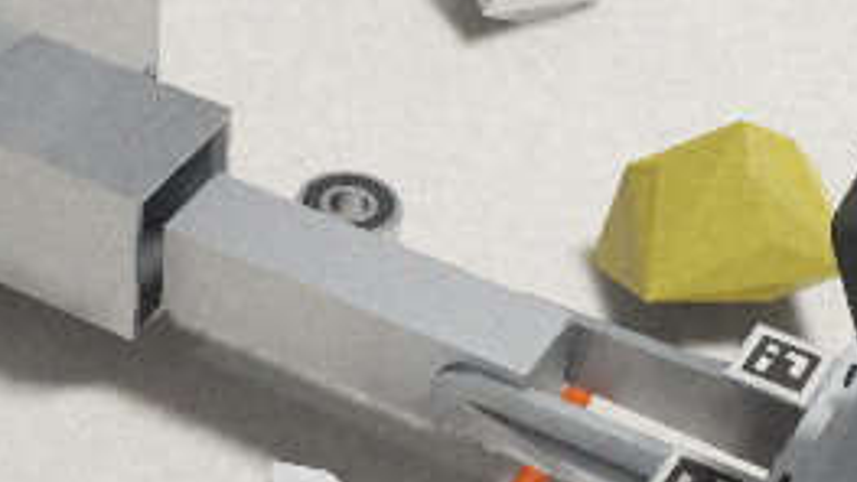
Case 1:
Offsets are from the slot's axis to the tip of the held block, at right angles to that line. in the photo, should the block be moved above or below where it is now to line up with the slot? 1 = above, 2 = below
1
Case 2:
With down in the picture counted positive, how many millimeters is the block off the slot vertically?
2.2 mm
